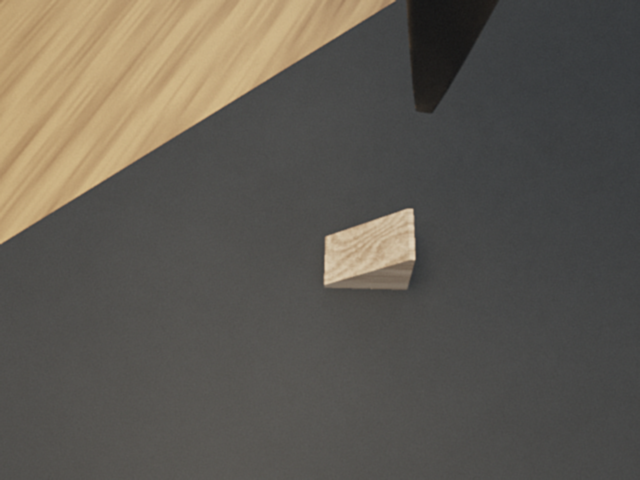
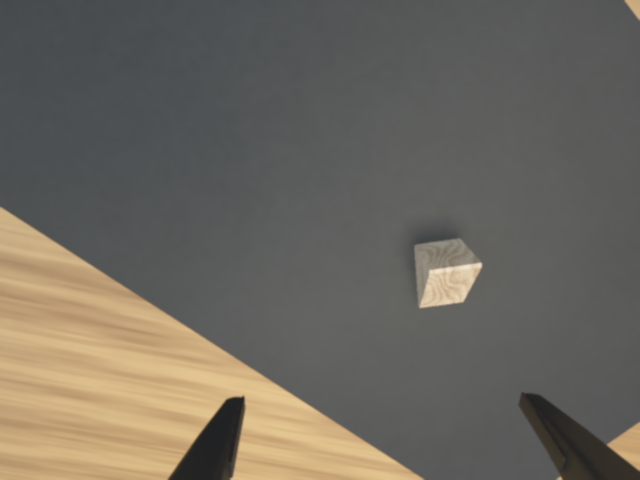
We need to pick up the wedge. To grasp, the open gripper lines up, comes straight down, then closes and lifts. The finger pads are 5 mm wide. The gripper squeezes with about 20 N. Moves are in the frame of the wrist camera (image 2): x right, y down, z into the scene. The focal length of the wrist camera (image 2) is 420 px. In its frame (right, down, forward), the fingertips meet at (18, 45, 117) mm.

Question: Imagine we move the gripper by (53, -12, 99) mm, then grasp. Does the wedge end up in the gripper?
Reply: No.

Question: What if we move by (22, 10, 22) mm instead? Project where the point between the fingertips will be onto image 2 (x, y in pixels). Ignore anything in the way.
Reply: (438, 405)

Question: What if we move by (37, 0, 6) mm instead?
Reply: (506, 391)
